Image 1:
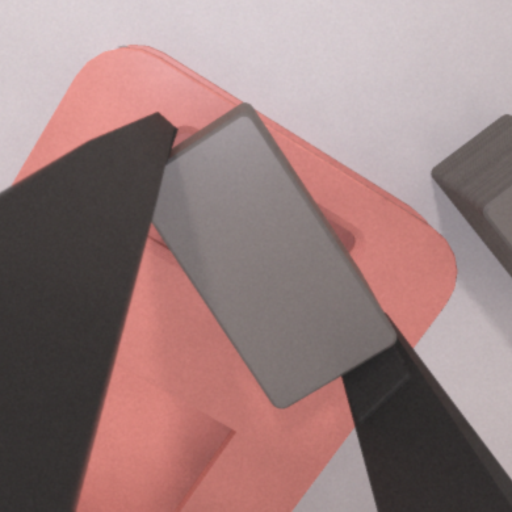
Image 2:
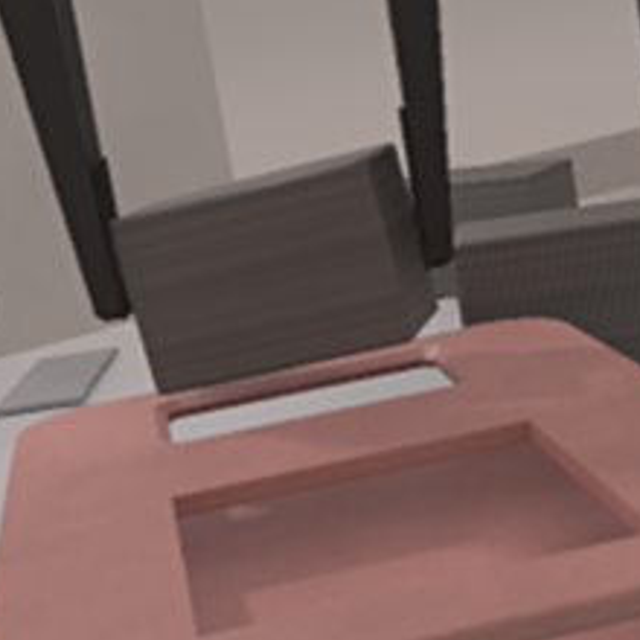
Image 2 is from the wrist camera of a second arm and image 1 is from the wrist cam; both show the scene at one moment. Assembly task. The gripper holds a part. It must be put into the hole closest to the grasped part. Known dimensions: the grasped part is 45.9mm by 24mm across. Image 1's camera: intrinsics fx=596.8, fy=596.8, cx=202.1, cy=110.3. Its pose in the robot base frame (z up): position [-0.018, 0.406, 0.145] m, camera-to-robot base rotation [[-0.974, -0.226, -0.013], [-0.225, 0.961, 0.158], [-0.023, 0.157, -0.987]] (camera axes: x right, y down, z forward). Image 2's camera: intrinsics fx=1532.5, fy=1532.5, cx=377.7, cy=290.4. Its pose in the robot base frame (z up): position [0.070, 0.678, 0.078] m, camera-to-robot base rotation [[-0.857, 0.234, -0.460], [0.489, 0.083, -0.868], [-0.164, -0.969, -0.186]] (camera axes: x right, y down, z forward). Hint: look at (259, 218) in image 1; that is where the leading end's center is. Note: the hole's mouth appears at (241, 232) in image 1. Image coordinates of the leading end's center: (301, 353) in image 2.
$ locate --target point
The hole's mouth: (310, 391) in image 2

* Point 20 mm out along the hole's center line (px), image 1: (245, 270)
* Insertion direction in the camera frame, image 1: [0.02, -0.16, 0.99]
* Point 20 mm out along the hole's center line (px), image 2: (289, 275)
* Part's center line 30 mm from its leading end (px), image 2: (253, 183)
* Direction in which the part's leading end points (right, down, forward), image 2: [0.26, 0.95, 0.15]
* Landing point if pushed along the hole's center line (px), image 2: (306, 383)
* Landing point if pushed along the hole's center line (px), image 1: (257, 210)

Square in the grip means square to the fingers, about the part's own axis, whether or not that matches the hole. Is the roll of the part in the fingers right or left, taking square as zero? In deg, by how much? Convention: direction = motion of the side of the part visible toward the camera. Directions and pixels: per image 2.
Left, 14°

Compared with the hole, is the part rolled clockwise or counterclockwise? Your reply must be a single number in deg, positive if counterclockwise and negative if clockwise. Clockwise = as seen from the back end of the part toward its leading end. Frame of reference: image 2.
-24

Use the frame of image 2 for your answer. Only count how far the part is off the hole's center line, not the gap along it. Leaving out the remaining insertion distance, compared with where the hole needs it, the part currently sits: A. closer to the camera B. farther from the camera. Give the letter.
B

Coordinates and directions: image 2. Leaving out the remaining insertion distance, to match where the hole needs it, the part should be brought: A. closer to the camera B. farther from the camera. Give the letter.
A

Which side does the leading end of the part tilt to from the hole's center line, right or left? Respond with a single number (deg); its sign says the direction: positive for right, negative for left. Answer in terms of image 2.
5

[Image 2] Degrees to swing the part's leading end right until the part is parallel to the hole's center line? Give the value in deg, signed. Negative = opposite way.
-5

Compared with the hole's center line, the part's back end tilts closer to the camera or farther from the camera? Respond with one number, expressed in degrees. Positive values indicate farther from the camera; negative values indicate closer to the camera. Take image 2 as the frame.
2

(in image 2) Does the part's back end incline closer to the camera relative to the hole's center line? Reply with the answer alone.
No
